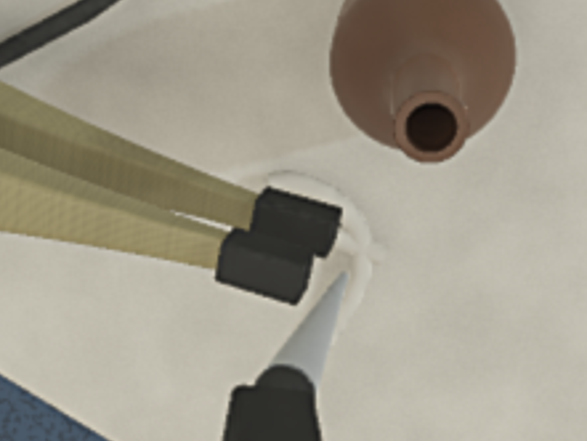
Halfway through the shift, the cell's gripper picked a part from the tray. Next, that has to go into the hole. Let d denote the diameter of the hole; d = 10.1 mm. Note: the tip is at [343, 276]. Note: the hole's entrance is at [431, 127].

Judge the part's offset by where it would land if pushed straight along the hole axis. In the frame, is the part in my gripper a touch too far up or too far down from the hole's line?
down
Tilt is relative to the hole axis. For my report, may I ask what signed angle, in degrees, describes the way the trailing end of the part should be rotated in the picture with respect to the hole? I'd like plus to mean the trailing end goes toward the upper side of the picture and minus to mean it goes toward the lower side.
+5°
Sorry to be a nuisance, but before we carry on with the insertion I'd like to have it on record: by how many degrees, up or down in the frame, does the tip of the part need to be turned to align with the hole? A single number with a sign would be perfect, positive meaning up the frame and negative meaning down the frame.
-5°
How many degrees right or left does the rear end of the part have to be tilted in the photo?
9° right.
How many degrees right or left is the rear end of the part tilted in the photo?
9° left.
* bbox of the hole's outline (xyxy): [404, 102, 457, 153]
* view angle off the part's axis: 26 deg
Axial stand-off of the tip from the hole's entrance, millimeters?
Can't tell exactly from nearly end-on: about 36 to 62 mm. A side view would help.
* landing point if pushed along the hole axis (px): [350, 210]
